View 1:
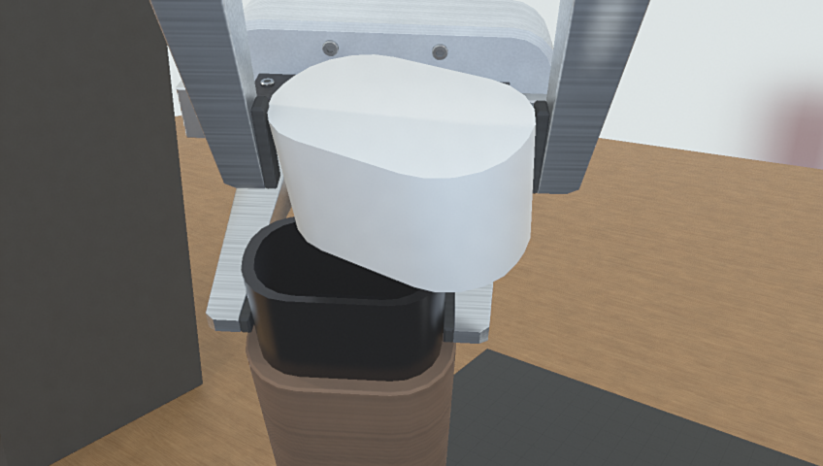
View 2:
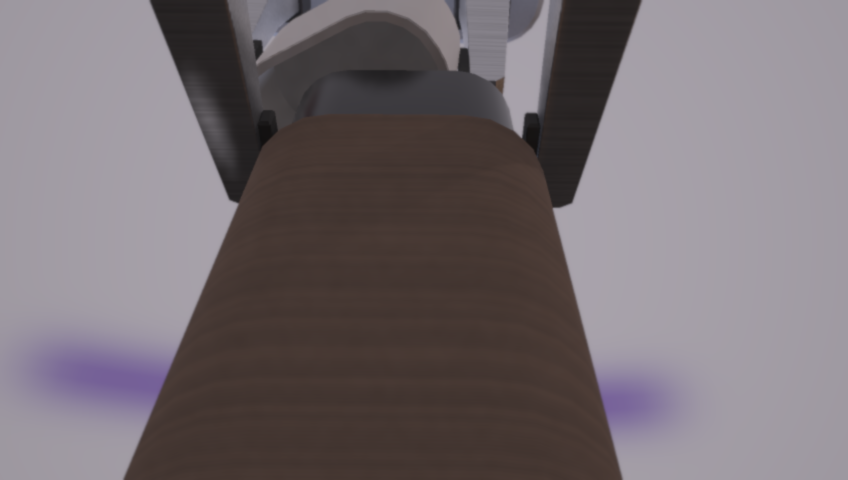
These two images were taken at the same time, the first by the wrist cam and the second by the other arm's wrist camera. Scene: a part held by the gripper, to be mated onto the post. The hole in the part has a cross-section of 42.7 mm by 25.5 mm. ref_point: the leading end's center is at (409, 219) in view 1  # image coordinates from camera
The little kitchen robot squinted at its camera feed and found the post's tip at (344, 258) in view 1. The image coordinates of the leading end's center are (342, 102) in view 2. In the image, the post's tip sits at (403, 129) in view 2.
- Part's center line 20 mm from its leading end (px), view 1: (399, 133)
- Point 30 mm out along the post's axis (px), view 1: (334, 136)
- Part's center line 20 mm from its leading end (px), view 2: (359, 65)
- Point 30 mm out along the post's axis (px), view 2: (408, 70)
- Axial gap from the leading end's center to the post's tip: 10 mm
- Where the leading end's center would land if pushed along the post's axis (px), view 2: (336, 125)
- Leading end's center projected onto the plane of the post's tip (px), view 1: (409, 257)

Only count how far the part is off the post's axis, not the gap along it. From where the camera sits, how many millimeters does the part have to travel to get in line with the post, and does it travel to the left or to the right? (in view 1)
13 mm, to the left

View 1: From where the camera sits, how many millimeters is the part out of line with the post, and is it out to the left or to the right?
13 mm, to the right

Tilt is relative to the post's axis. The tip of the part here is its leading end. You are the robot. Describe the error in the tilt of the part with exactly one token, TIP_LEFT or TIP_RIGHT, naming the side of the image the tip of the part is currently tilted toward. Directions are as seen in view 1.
TIP_RIGHT

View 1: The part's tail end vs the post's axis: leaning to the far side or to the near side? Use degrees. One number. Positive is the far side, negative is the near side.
+1

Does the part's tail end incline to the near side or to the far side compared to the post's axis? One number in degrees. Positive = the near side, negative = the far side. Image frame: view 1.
-1

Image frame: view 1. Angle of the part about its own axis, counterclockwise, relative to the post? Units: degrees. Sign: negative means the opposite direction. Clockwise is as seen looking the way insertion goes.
-29

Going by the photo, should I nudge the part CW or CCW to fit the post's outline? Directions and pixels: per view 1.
Nudge it 29° CCW.

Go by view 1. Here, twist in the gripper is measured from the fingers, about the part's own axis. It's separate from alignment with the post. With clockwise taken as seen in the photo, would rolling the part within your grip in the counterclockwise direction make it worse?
No

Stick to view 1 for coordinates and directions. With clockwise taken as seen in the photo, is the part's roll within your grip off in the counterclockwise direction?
No

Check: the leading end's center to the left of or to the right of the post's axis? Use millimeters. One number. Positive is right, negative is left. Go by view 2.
-13

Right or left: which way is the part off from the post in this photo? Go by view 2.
It's off to the left.
